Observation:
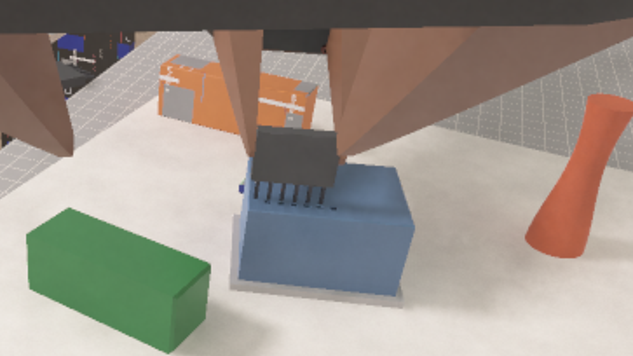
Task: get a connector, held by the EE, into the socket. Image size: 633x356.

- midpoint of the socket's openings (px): (300, 205)
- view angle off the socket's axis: 61°
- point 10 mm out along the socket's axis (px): (304, 182)
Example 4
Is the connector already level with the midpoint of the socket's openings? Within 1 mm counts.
yes
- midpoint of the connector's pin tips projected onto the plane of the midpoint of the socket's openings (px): (287, 201)
